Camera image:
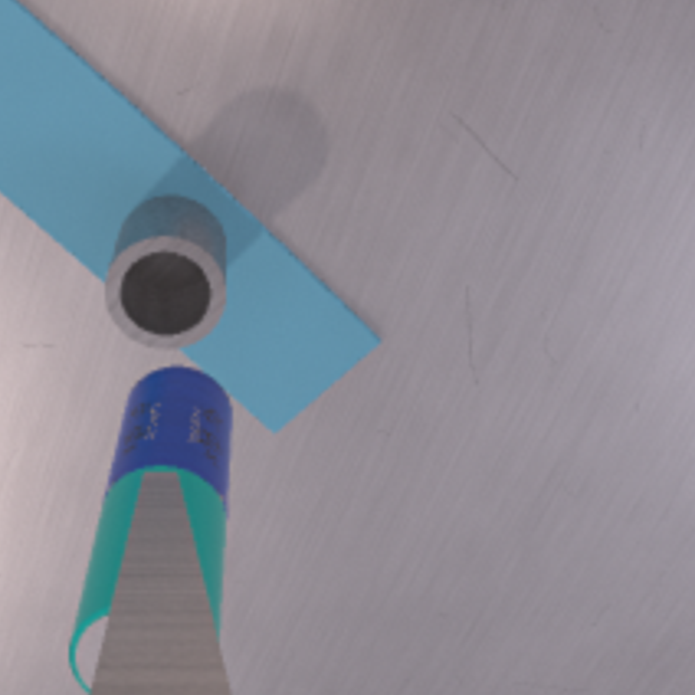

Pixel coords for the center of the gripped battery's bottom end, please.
(178, 413)
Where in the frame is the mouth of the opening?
(165, 294)
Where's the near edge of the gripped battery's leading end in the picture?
(184, 365)
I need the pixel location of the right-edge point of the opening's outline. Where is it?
(210, 299)
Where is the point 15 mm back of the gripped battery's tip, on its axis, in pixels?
(172, 457)
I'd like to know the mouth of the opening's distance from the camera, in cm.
23.9 cm
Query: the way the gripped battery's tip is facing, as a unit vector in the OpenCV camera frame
[0.08, -0.48, 0.88]
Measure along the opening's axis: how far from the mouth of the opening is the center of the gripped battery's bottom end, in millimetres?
52.0 mm
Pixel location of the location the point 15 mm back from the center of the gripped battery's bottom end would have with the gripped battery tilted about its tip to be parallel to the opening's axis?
(174, 458)
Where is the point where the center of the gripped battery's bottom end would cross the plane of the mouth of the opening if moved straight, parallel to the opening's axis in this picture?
(189, 297)
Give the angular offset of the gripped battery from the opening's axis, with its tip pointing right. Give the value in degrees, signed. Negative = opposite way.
1
